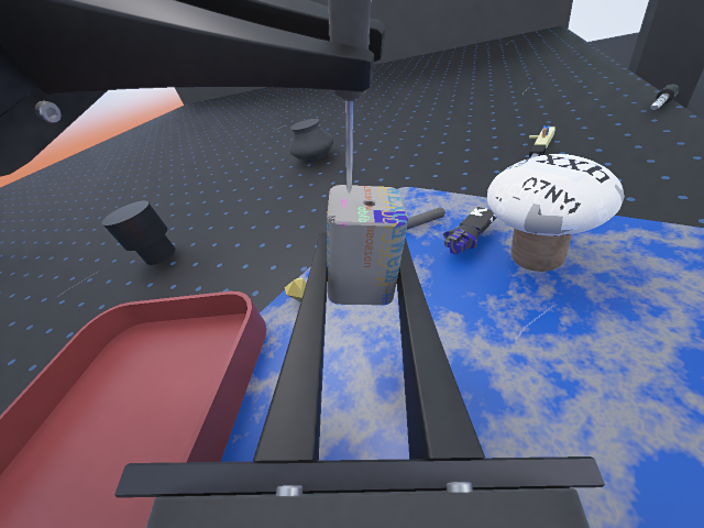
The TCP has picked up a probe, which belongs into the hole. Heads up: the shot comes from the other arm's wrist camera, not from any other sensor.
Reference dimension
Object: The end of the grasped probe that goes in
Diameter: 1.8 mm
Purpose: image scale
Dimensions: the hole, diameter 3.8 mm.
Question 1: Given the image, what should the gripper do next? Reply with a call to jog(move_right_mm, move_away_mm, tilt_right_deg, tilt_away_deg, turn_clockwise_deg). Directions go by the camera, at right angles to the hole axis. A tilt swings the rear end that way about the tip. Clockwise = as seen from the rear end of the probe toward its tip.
jog(7.1, -1.0, 1, 21, 0)
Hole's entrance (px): (369, 202)
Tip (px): (349, 193)
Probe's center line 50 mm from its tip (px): (349, 13)
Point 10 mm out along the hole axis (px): (372, 174)
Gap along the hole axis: 2 mm
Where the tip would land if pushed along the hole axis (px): (348, 199)
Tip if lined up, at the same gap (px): (370, 196)
